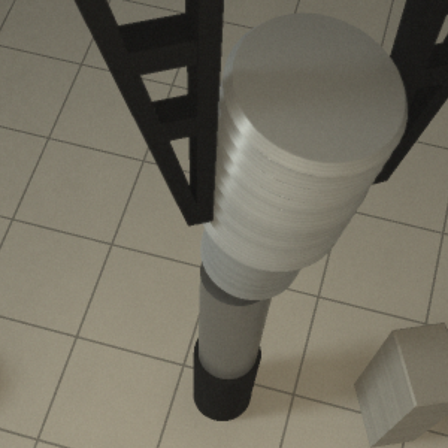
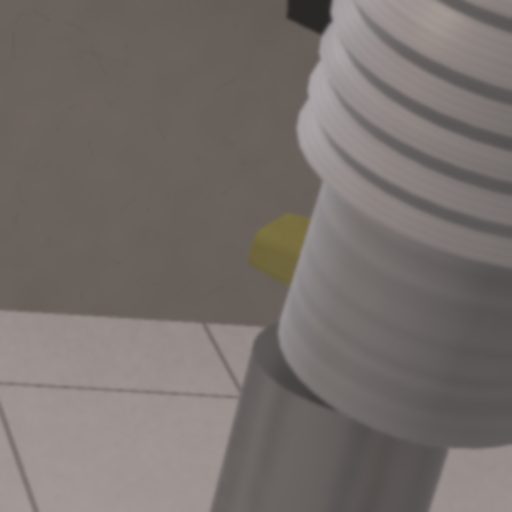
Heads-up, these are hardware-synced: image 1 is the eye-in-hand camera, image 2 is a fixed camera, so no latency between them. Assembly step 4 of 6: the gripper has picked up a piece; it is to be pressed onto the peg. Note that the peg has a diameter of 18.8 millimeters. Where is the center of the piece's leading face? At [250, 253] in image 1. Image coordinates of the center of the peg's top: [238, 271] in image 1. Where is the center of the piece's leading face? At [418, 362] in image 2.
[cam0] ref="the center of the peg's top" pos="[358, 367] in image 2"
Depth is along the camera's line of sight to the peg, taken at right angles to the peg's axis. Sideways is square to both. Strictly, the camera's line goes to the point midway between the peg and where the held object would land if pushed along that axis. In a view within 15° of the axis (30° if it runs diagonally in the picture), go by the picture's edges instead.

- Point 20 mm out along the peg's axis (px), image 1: [245, 219]
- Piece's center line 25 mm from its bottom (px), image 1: [277, 188]
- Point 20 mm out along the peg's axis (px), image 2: [418, 159]
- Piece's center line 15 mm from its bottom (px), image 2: [471, 218]
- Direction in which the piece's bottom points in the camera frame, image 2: [-0.10, 0.78, 0.62]
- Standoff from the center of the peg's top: 1.8 mm
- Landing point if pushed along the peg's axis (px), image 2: [413, 380]
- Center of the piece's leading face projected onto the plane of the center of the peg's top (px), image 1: [249, 258]
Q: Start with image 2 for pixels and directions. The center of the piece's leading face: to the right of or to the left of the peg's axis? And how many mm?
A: Right, 4.8 mm
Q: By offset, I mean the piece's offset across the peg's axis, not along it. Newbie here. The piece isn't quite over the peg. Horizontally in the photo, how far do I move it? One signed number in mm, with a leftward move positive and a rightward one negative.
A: +4.8 mm
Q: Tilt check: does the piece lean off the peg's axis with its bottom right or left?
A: Left
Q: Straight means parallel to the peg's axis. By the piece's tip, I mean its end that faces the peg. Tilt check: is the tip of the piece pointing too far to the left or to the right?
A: left
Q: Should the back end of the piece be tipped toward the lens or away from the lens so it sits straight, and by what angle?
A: Away from the lens, 7°
